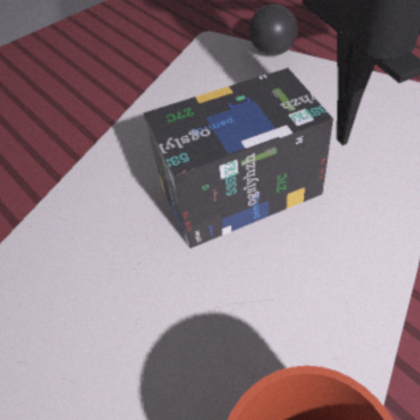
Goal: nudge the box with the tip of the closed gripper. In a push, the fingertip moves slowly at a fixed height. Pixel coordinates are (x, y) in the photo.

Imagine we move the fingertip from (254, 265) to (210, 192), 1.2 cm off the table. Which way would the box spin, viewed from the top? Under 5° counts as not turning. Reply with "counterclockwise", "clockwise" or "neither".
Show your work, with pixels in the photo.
In the photo, it goes mostly up.
The center of mass is at (239, 156). Projected to the push's height, it's at (241, 182).
The push's line passes left of the center of mass.
Pushing up, left of the center of mass, turns it clockwise.
Answer: clockwise
